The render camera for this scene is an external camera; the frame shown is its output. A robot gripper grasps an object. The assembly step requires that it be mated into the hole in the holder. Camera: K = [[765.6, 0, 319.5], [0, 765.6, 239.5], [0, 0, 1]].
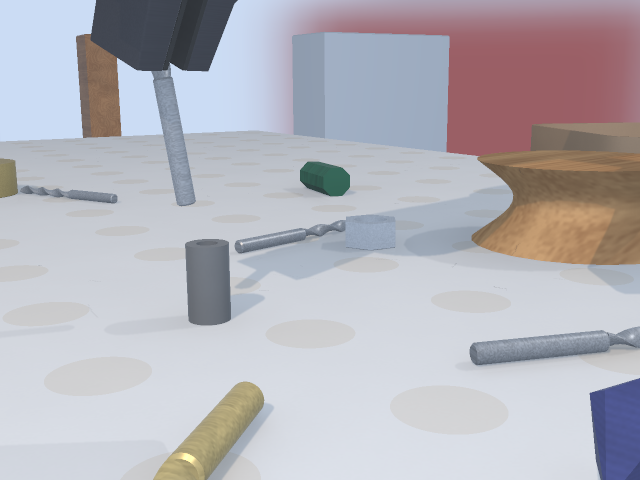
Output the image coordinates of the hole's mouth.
[207, 243]
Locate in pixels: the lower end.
[186, 204]
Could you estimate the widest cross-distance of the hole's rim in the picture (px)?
22
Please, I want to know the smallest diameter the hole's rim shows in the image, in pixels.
4
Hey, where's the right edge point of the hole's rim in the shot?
[217, 242]
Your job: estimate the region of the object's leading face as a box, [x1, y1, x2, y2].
[179, 202, 194, 206]
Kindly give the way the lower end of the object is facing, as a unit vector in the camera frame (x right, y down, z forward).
[0.14, 0.96, 0.25]
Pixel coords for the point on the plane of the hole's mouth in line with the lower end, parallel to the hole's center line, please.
[188, 240]
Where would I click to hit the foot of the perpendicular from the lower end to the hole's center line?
[205, 206]
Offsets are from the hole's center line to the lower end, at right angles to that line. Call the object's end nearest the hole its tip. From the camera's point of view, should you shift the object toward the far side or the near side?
The near side
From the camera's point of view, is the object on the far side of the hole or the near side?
The far side
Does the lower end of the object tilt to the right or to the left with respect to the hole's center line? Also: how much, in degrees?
8 degrees right
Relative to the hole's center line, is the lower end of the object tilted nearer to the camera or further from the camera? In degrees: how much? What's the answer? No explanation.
1 degree further
